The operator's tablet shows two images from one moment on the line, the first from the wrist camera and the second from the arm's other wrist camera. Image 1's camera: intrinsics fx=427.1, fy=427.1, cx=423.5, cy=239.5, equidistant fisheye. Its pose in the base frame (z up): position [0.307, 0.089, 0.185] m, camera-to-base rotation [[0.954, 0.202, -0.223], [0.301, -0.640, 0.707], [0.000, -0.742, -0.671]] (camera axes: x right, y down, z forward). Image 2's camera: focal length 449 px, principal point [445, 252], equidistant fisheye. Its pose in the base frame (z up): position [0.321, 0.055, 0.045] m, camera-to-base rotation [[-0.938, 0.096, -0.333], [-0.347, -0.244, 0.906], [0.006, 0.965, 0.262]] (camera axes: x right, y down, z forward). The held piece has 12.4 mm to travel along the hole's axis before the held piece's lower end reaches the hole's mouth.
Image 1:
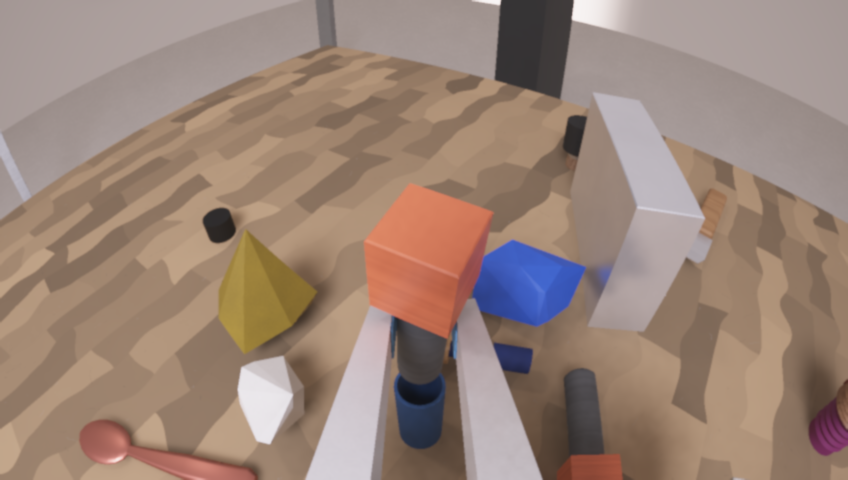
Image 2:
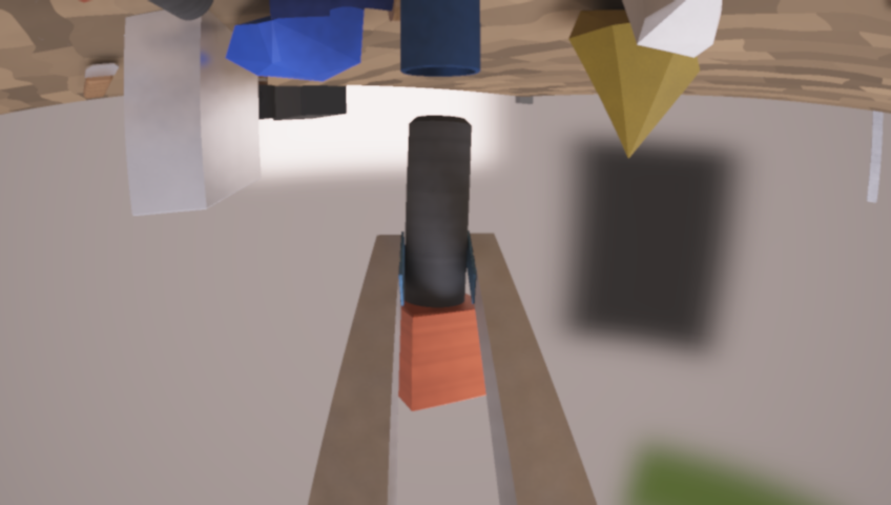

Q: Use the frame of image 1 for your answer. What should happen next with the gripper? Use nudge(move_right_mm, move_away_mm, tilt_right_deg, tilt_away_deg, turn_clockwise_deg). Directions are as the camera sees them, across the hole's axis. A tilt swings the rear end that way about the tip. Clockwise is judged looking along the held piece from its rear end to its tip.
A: nudge(-0.1, -1.8, -3, 5, 0)
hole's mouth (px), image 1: [419, 385]
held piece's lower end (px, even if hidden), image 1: [419, 366]
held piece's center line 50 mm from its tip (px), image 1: [426, 291]
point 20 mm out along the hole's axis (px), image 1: [419, 359]
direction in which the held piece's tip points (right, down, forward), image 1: [-0.05, 0.68, 0.74]
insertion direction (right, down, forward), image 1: [0.00, 0.74, 0.67]
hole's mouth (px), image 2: [440, 72]
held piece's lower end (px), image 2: [440, 118]
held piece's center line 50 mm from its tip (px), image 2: [434, 298]
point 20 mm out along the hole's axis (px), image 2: [441, 146]
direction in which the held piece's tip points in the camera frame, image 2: [0.04, -0.98, -0.17]
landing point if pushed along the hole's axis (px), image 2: [440, 73]
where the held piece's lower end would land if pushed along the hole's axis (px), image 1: [419, 381]
